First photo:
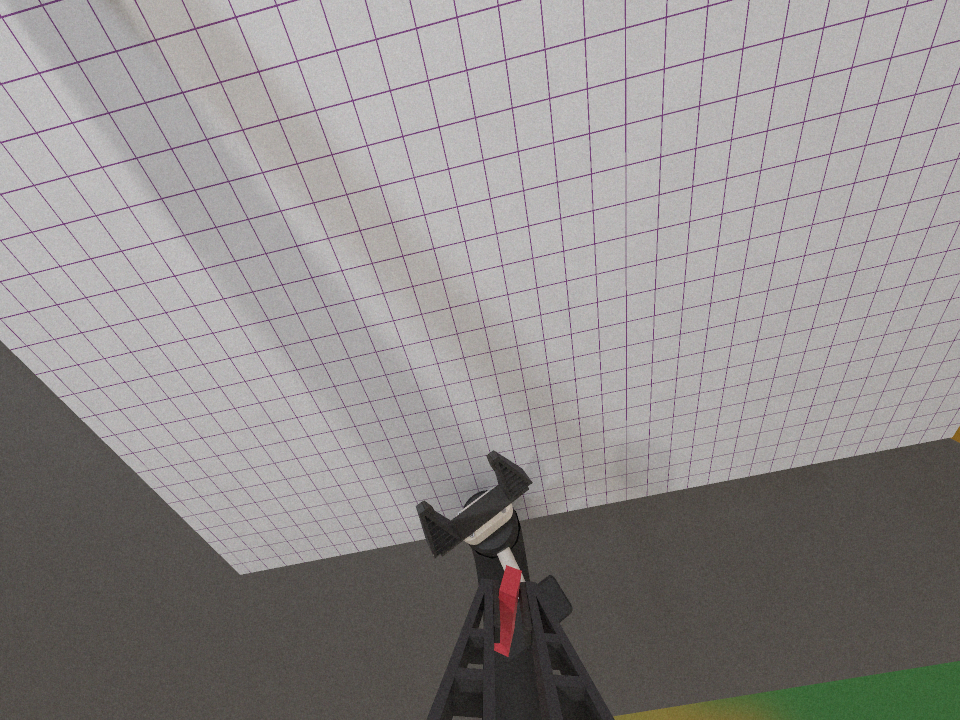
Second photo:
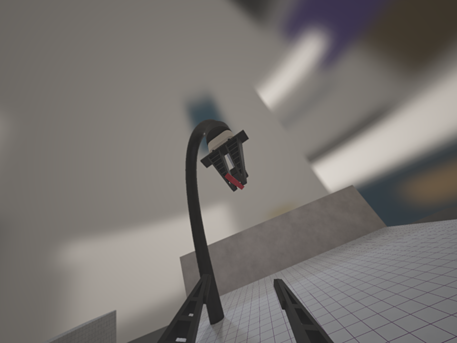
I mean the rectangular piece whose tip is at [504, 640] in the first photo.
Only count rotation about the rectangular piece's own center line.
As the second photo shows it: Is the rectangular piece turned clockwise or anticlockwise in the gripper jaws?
anticlockwise
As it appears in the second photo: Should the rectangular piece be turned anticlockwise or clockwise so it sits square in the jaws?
clockwise
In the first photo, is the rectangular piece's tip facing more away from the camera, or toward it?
away
